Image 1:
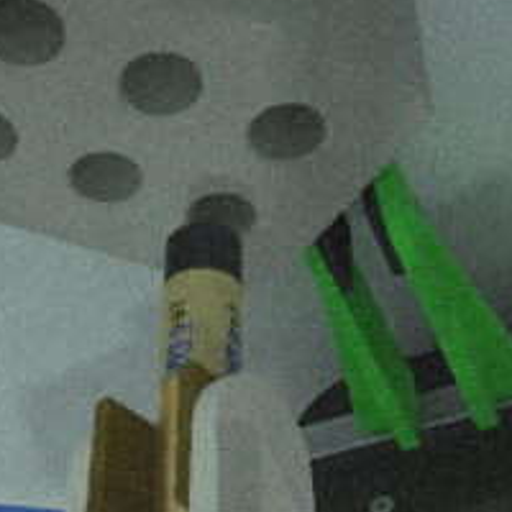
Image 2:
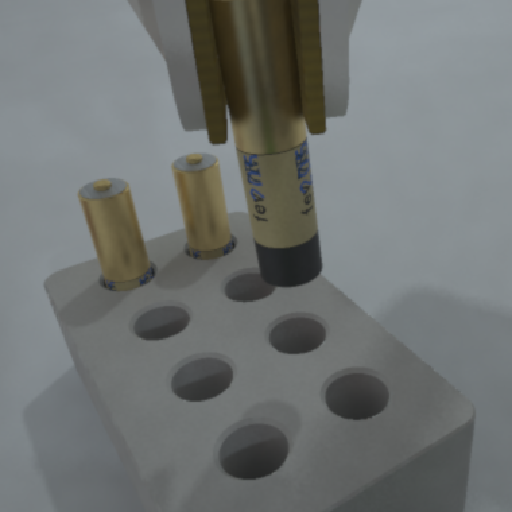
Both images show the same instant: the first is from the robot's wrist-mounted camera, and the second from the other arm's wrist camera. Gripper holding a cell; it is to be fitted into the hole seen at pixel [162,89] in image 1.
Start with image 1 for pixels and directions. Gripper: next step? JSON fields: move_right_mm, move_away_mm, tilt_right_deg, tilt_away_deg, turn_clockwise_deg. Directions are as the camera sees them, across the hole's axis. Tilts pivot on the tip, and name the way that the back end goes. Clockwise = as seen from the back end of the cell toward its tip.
{"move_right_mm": -5.9, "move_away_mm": -7.6, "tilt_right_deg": 2, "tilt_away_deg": -2, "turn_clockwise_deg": 0}
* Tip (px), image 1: [204, 244]
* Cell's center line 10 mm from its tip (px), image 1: [202, 304]
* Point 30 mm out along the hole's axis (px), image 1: [159, 258]
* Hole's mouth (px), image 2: [297, 332]
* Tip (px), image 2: [291, 270]
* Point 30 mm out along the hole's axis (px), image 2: [282, 199]
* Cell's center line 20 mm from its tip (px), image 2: [274, 161]
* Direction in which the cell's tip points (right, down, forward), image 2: [0.08, 0.81, 0.59]
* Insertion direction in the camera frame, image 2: [0.04, 0.81, 0.58]
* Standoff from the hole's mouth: 21.5 mm
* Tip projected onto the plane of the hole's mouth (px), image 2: [301, 364]
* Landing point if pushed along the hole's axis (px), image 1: [202, 129]
